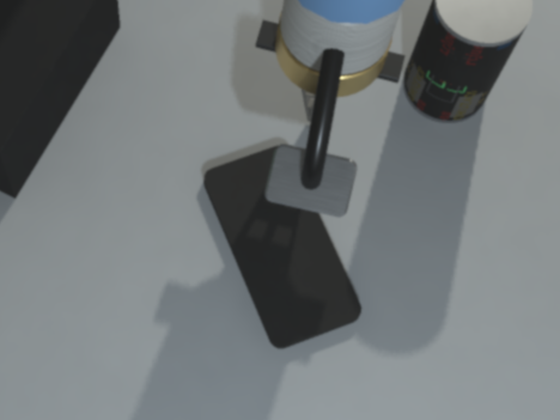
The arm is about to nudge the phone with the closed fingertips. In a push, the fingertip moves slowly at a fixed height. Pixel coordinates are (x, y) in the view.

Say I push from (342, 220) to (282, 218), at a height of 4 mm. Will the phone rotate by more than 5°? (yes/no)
yes
